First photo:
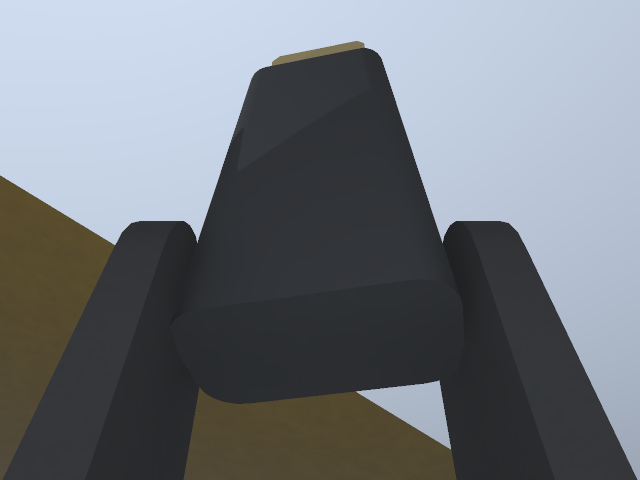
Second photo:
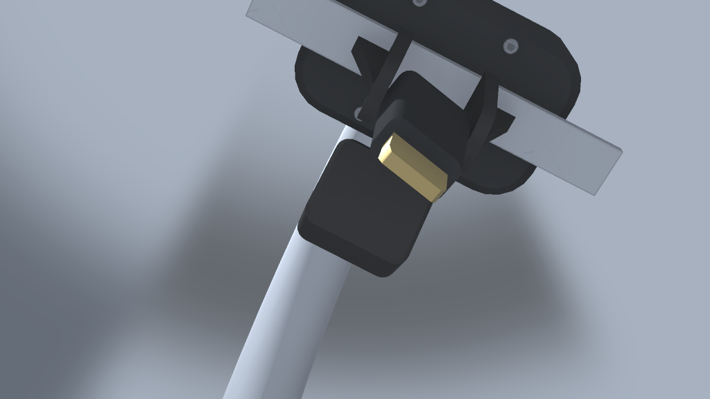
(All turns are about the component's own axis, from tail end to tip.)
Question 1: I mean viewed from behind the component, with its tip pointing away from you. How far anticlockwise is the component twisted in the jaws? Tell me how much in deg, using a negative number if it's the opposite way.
12

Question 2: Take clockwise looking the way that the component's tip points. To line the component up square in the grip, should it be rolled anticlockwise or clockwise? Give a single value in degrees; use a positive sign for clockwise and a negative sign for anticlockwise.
12

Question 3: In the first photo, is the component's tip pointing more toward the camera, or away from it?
Away

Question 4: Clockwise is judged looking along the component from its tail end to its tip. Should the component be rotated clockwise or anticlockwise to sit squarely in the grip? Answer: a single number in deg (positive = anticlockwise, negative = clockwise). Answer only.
-12
